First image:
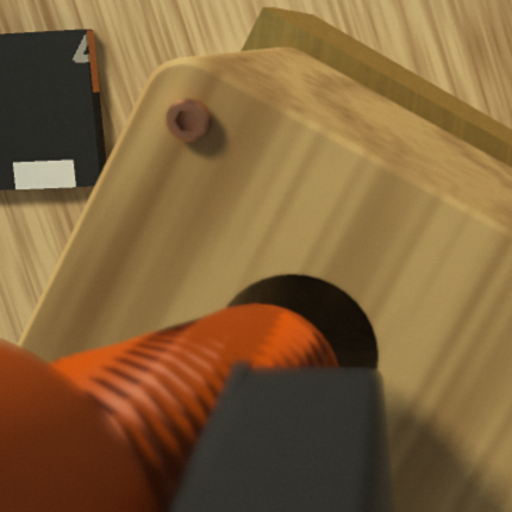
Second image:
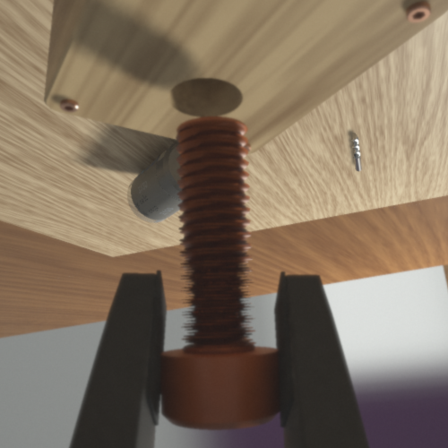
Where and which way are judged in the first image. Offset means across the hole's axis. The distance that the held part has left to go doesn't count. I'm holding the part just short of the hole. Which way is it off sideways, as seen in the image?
Left.

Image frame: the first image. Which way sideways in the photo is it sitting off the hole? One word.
left

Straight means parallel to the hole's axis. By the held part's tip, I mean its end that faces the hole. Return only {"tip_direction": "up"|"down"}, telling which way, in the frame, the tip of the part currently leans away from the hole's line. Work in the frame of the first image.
{"tip_direction": "down"}

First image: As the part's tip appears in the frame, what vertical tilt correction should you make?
Tip tilted up

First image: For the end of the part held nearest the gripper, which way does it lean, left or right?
left

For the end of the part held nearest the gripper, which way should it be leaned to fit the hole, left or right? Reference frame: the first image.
right

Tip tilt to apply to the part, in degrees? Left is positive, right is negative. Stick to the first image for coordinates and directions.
+2°
